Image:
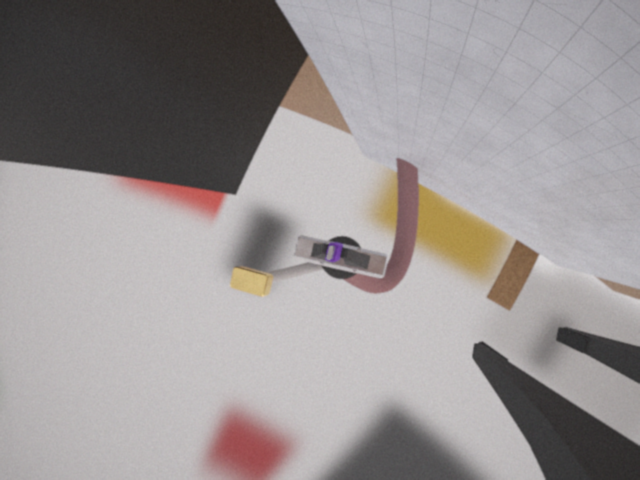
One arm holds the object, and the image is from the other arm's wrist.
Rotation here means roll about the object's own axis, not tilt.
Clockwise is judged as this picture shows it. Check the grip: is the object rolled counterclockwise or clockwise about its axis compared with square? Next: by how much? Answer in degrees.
clockwise, 2°
